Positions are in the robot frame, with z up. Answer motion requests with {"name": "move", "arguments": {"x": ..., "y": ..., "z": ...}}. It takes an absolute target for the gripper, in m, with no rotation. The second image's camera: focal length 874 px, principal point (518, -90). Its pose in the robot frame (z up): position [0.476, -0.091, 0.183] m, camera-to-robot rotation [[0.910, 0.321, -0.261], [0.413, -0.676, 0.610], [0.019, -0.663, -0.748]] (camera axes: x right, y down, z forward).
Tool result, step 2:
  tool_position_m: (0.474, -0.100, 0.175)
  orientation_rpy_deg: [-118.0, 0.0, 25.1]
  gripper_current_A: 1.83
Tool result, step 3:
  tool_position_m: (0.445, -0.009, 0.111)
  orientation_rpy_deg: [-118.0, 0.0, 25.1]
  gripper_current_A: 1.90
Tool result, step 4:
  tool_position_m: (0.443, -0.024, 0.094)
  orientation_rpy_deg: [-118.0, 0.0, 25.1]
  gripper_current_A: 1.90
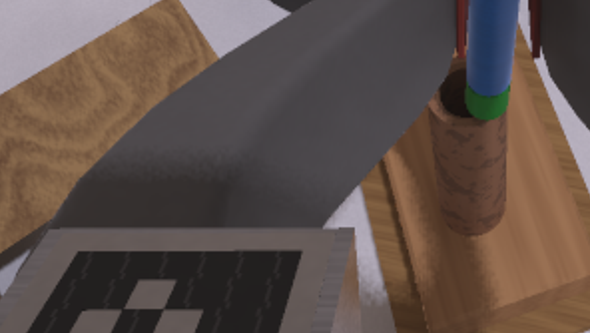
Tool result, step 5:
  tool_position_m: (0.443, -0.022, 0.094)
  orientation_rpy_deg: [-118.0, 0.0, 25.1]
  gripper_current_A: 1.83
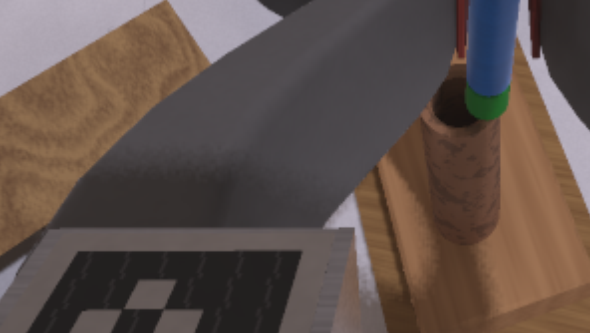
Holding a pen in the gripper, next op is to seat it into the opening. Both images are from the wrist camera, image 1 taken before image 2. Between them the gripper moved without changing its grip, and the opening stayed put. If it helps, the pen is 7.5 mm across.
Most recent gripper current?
1.83 A
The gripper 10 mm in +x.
{"name": "move", "arguments": {"x": 0.453, "y": -0.022, "z": 0.094}}
